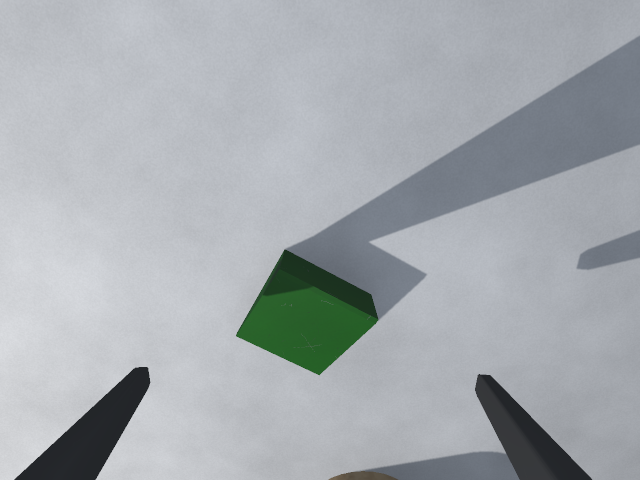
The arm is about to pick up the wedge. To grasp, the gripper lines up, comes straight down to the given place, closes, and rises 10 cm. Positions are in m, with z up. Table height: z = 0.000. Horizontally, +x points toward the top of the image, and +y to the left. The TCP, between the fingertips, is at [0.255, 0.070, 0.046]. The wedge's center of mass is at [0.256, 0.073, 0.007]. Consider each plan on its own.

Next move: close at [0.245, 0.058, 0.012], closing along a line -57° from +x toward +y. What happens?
It slips out as the fingers close.

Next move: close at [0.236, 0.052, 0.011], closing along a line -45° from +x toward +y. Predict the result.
The fingers miss it, and close on air.
